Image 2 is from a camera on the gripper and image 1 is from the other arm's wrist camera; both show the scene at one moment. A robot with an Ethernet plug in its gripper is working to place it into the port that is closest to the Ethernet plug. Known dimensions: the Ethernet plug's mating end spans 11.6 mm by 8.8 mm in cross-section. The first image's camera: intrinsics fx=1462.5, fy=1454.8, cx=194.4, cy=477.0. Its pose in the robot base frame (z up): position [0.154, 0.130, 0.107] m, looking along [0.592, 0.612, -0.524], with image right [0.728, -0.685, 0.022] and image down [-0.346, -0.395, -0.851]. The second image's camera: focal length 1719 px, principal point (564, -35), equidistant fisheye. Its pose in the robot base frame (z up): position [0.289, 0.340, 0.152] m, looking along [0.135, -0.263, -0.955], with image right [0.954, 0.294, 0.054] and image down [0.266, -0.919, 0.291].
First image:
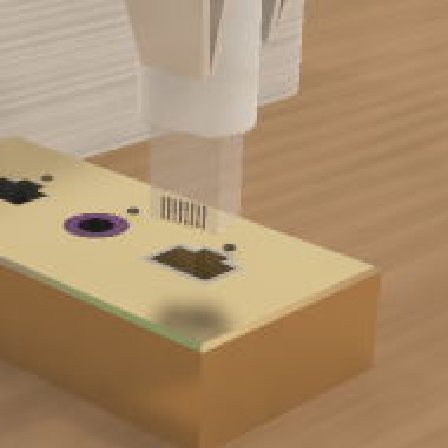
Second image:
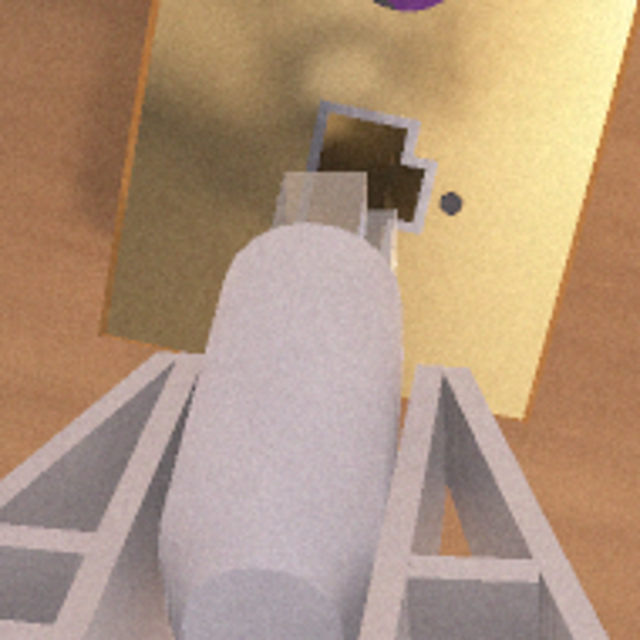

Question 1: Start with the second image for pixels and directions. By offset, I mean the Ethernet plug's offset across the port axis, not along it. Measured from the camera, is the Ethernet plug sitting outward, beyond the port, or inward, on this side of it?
Outward
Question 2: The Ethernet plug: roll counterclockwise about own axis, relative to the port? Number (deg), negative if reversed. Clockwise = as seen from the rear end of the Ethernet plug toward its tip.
13.2
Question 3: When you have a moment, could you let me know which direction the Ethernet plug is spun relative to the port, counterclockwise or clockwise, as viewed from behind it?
Counterclockwise
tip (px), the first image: (194, 219)
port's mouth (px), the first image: (192, 263)
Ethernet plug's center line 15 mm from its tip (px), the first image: (197, 121)
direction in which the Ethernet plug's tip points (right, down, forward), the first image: [-0.03, 0.85, 0.53]
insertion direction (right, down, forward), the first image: [-0.02, 0.85, 0.52]
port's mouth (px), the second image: (355, 182)
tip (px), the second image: (328, 236)
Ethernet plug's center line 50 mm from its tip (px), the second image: (268, 624)
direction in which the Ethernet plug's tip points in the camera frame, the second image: [-0.05, -0.30, 0.95]
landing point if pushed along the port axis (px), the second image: (335, 195)
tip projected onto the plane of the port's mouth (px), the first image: (193, 269)
